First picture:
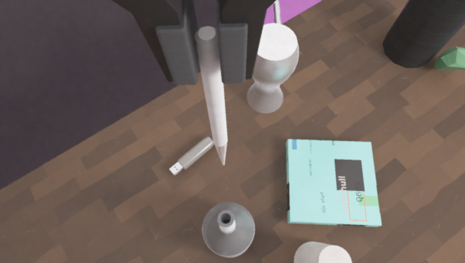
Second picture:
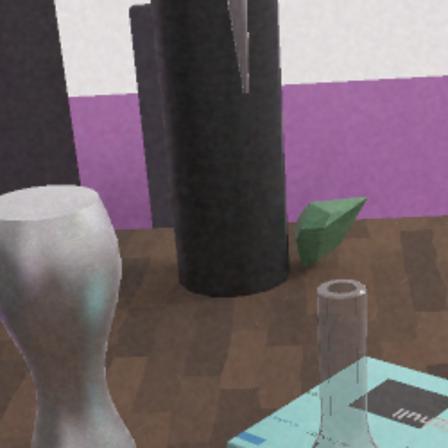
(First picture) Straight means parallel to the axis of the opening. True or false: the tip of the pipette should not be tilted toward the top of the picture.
False
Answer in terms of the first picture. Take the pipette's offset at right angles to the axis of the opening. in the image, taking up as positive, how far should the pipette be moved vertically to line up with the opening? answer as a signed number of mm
-24.7 mm
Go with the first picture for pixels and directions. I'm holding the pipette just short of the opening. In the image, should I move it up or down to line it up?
down
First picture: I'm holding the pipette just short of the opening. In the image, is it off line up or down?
up
